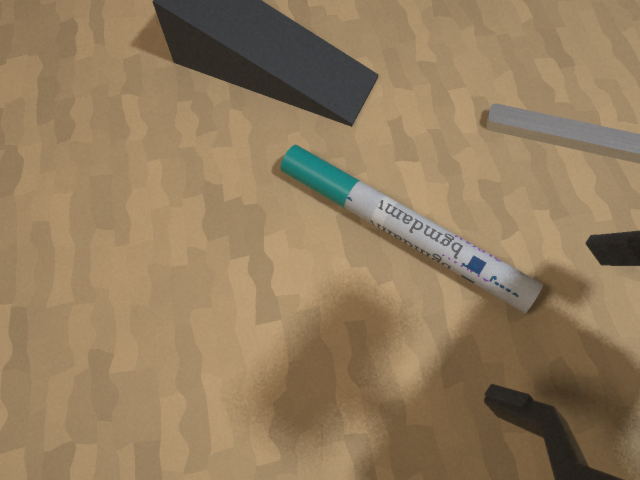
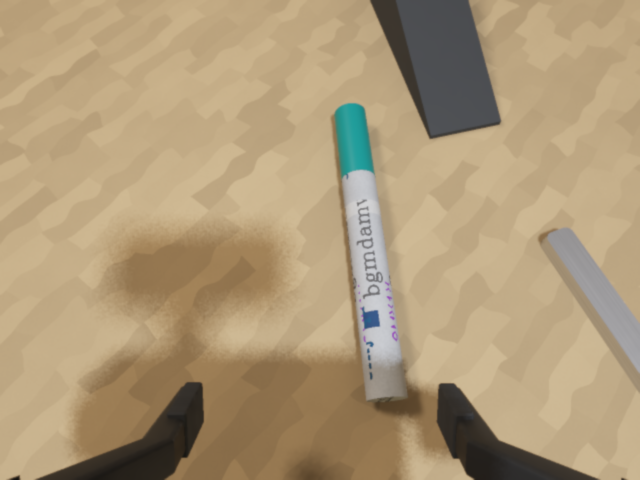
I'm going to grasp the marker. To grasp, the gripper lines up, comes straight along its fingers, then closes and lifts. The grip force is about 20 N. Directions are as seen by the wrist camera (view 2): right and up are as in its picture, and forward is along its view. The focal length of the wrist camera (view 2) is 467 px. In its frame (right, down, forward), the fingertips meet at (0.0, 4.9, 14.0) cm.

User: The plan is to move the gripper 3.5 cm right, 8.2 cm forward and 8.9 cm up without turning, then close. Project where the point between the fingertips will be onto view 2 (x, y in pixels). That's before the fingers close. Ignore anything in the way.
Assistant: (393, 156)

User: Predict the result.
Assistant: It's held firmly, and lifts cleanly.
